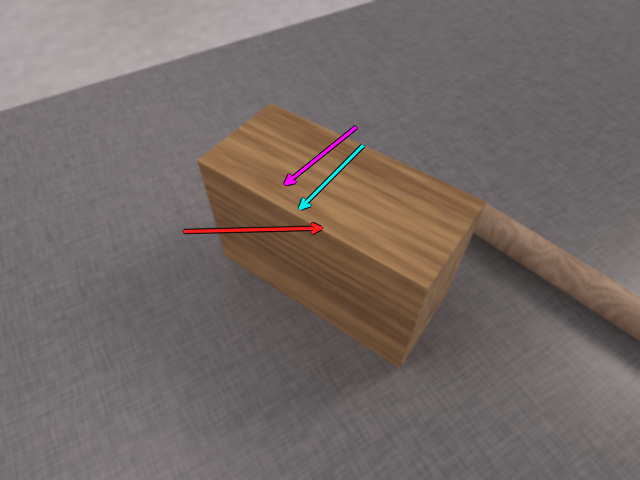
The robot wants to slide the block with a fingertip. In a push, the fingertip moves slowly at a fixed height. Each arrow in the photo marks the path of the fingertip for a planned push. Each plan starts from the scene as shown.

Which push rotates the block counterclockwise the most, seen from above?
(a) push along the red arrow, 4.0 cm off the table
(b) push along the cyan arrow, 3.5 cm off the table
(b)

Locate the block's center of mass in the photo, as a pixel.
(333, 233)
